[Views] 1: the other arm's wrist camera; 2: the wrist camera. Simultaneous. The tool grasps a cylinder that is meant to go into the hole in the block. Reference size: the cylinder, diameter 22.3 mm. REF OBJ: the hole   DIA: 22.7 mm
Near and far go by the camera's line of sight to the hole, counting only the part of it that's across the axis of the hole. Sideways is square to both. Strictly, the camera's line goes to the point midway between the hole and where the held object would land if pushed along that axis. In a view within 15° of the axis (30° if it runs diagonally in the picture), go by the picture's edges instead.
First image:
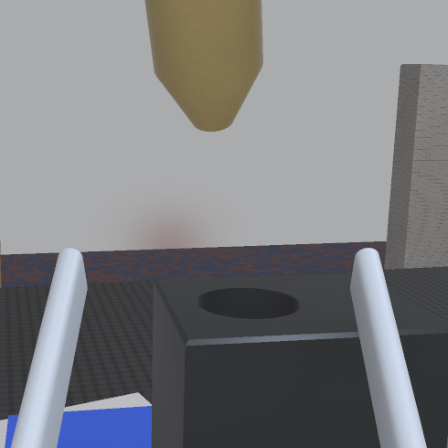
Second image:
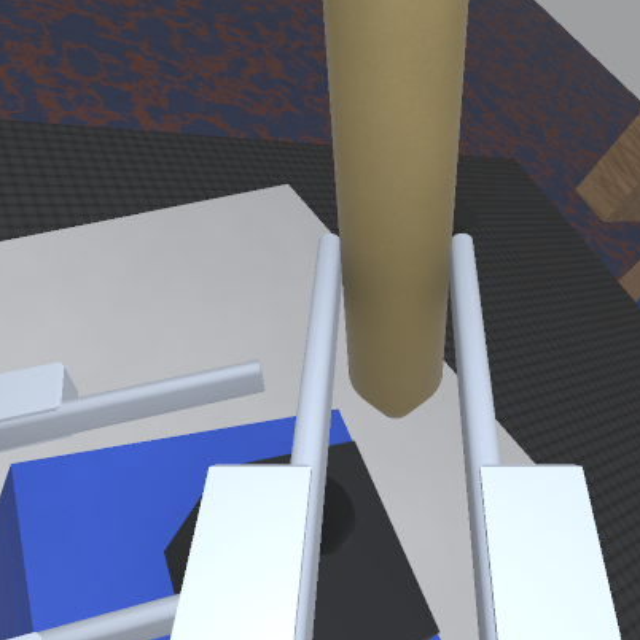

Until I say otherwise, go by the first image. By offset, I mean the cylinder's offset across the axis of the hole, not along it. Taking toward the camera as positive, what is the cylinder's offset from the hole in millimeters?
-5.6 mm
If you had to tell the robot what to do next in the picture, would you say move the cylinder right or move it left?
I'd say move it right.
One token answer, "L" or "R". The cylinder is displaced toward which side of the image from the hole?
L
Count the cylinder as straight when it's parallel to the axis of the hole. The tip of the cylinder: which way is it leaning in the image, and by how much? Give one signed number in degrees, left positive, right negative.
-5°
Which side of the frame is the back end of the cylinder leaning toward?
Left
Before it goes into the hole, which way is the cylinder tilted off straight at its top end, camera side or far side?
Camera side
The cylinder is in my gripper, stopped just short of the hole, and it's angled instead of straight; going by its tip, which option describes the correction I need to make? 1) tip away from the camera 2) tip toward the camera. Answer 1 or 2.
2
